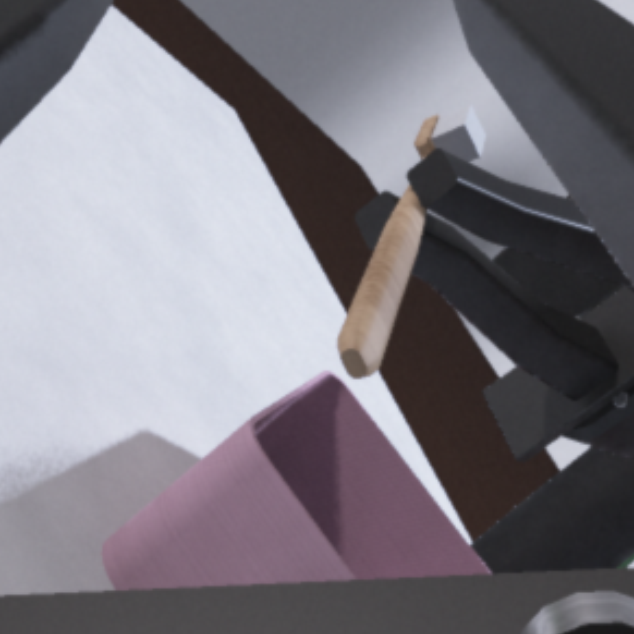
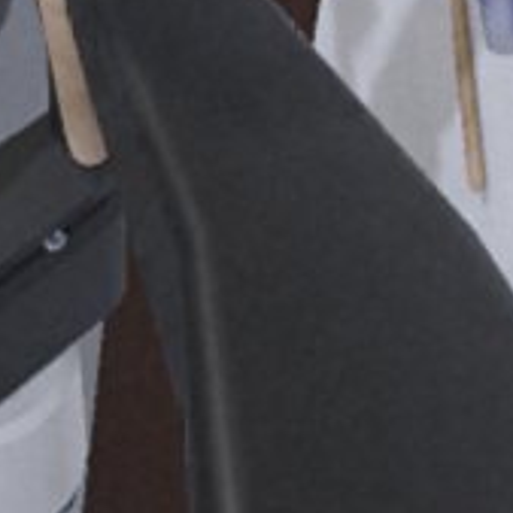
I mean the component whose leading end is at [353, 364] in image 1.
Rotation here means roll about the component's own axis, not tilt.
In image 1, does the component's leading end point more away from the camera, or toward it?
Toward
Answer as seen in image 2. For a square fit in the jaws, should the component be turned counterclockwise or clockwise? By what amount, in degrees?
15 degrees clockwise
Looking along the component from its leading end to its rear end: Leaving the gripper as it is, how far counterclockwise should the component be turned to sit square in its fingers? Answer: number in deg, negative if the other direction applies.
15
